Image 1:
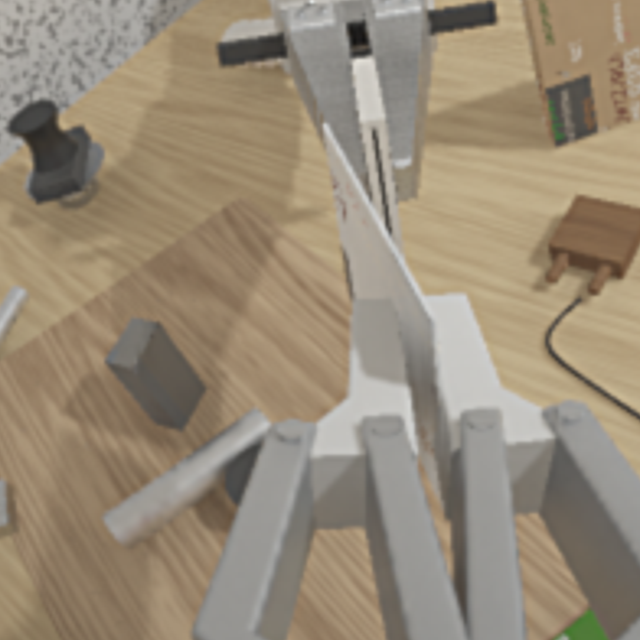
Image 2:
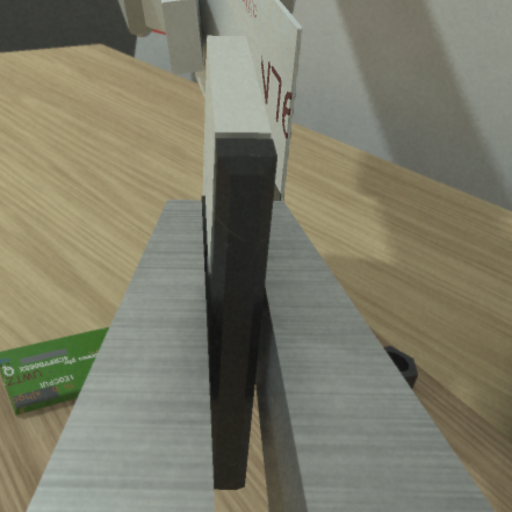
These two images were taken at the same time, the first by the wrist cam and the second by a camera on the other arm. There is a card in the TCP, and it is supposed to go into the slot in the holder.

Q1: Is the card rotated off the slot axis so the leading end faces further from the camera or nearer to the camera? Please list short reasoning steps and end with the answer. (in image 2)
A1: Leading end at (286, 160)
50 mm back along its center line: (224, 47)
If it were straight, that would be at (259, 66)
The difference has a component of 27.8 px nearer to the camera
At about 3.64 px/mm, that's 27.8 / 3.64 = 7.6 mm
Its rear end leans asin(7.6 / 50) = 9° that way, so its leading end points further from the camera
So: Further
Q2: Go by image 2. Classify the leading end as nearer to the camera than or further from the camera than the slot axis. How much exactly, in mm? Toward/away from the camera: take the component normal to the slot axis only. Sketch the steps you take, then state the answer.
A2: Image 2: leading end at (286, 160), slot at (219, 187)
Image 1: leading end at (338, 214), slot at (386, 212)
Let g be the gap along the axis, d the offset away from image 2's camera, and s the offset to the right in image 2
s ≈ 13.4 mm
In image 2 it looks 4.1 mm out along the axis: 0.53 g - 0.84 d + 0.09 s = 4.1
In image 1 it looks -1.3 mm out along the axis: 0.61 g + 0.77 d - 0.18 s = -1.3
Solving: g = 3.4 mm, d = -1.3 mm
So: Nearer, 1.3 mm
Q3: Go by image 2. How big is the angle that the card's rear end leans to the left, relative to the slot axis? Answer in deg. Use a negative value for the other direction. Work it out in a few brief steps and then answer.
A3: Leading end at (286, 160)
50 mm back along its center line: (224, 47)
If it were straight, that would be at (259, 66)
The difference has a component of 32.0 px to the left
At about 3.88 px/mm, that's 32.0 / 3.88 = 8.2 mm
Its rear end leans asin(8.2 / 50) = 9° that way, so its leading end points to the right
So: 9
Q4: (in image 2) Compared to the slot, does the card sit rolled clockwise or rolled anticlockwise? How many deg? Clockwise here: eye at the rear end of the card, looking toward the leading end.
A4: Clockwise, 2°
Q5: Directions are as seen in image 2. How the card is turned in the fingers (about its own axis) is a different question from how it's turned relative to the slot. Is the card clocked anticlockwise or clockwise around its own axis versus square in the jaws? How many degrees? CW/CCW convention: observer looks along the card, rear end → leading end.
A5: Anticlockwise, 6°
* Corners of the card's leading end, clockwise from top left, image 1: (323, 129), (326, 128), (351, 291), (348, 291)
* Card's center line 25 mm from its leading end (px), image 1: (361, 263)
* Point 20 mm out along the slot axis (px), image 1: (393, 259)
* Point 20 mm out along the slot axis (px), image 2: (215, 139)
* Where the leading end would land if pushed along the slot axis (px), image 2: (288, 169)
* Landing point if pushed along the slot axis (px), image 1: (337, 207)
